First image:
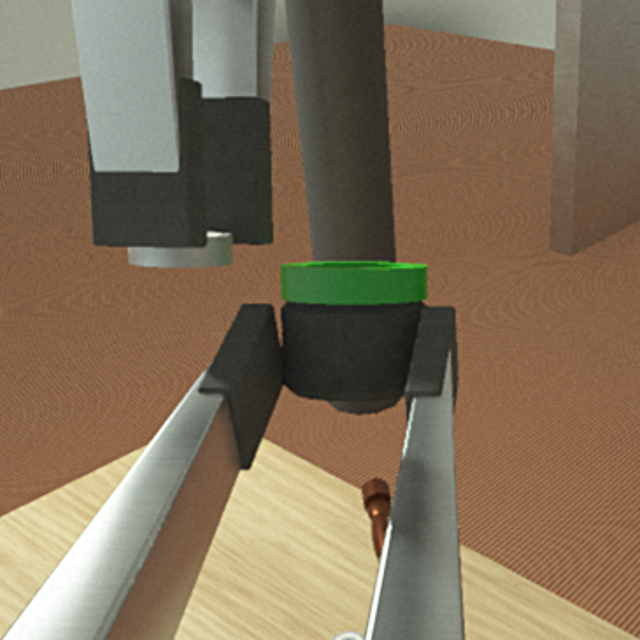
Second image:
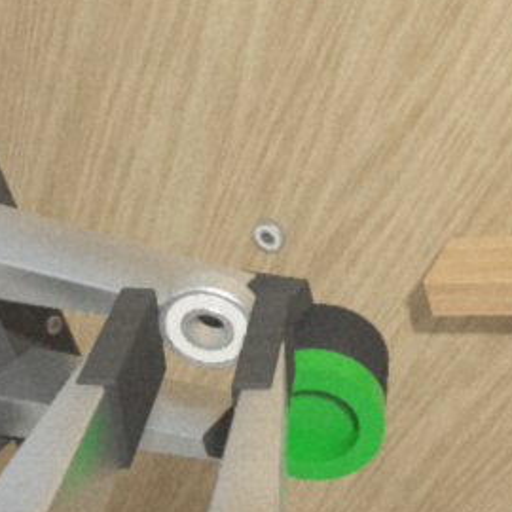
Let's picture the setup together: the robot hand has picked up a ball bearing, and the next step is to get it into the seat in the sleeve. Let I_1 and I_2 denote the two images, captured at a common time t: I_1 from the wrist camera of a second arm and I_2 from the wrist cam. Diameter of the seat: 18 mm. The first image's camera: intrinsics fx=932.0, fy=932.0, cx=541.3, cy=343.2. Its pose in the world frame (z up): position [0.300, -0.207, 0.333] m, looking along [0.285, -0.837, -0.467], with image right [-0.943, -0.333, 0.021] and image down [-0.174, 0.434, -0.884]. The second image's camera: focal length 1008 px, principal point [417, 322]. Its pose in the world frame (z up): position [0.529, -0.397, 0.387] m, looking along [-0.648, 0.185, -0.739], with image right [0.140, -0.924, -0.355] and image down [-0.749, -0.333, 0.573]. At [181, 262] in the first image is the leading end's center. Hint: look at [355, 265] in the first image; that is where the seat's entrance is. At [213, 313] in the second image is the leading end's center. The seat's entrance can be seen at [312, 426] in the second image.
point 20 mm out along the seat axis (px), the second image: [301, 500]
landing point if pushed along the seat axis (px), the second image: [214, 311]
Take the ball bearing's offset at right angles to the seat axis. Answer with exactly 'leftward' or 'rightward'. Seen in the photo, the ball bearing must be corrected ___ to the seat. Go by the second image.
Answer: rightward
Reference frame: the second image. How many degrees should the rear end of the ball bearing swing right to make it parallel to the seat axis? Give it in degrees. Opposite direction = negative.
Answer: 1
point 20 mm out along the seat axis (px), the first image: [353, 157]
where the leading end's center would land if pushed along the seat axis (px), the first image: [181, 265]
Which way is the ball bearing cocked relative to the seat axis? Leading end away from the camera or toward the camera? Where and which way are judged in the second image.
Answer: toward
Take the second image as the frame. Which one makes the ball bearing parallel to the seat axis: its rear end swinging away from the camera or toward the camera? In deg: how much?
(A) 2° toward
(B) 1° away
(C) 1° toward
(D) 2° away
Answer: A
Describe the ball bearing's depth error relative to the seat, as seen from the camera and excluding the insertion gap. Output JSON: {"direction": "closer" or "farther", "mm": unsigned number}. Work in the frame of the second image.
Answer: {"direction": "closer", "mm": 21.1}
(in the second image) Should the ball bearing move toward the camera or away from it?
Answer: away
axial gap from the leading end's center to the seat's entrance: 0.5 mm
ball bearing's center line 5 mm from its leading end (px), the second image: [207, 329]
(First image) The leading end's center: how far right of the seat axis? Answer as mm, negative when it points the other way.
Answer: -30.5
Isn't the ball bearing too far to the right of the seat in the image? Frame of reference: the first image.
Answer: No
